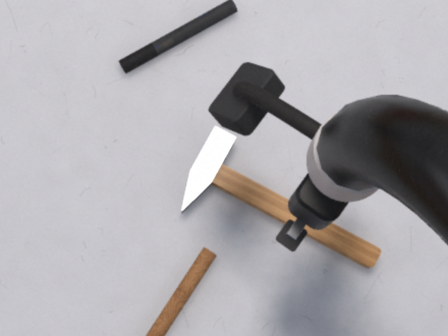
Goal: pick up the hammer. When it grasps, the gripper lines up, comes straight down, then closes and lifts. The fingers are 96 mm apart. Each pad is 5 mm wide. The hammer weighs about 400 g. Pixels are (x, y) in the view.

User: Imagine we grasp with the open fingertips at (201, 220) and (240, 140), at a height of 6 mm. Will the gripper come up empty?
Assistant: No.
